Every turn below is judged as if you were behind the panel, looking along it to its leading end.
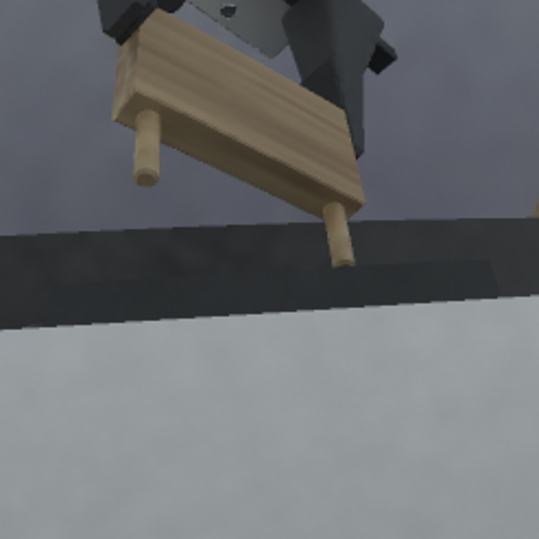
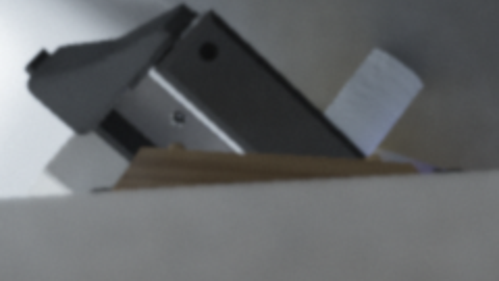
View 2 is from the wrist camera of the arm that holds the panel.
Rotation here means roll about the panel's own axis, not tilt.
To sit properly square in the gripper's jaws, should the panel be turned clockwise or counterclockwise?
counterclockwise
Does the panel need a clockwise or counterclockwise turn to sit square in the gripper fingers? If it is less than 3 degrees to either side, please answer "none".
counterclockwise
